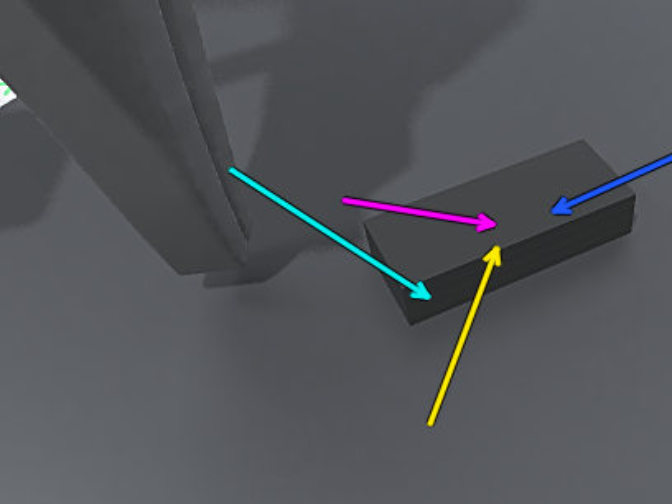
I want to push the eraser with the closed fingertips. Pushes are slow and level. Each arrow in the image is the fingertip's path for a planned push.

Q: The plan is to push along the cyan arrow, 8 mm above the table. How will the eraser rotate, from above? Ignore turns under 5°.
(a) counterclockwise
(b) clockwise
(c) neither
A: a
